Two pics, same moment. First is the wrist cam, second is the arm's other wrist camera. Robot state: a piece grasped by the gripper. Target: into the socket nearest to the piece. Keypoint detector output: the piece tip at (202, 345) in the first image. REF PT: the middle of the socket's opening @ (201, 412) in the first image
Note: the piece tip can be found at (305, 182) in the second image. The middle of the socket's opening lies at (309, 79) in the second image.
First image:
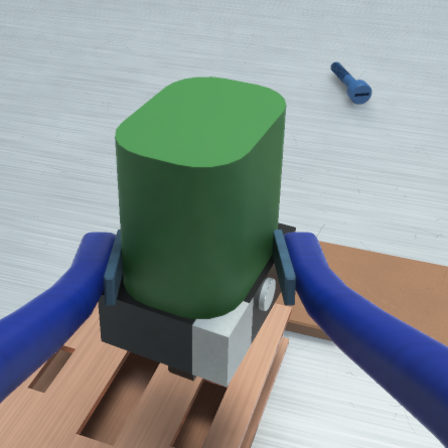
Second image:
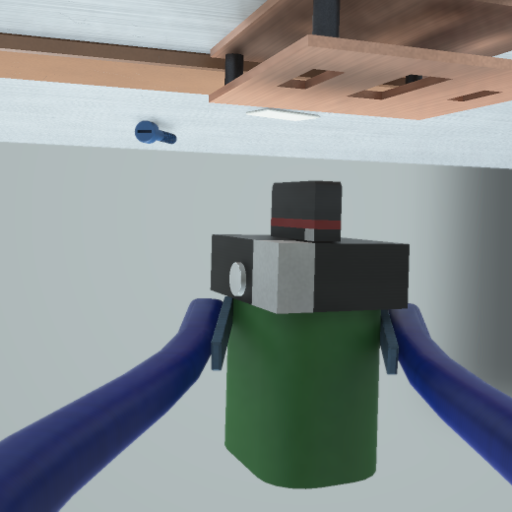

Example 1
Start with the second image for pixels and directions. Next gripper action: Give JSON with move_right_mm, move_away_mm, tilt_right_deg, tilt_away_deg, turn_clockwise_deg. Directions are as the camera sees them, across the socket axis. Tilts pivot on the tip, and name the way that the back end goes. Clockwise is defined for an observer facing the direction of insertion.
{"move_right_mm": 0.1, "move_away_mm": -0.2, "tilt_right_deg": 0, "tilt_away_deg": 0, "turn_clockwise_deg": -5}
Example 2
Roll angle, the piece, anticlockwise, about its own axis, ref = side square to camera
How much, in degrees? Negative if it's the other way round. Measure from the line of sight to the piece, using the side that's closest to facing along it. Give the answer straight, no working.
-25.7
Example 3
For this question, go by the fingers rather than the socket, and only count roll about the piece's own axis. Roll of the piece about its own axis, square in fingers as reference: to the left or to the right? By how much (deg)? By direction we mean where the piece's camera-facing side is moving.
25.3° right
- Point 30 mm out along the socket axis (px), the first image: (201, 322)
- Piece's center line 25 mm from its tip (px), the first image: (202, 261)
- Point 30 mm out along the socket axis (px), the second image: (304, 215)
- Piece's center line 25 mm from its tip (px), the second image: (302, 294)
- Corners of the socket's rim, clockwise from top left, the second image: (276, 86), (313, 68), (345, 72), (305, 89)
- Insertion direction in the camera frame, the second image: [0.03, -1.00, -0.01]
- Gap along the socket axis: 23 mm
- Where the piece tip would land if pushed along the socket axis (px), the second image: (308, 80)
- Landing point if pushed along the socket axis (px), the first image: (201, 412)
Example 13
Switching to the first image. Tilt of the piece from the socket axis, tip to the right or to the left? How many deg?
0.1° right
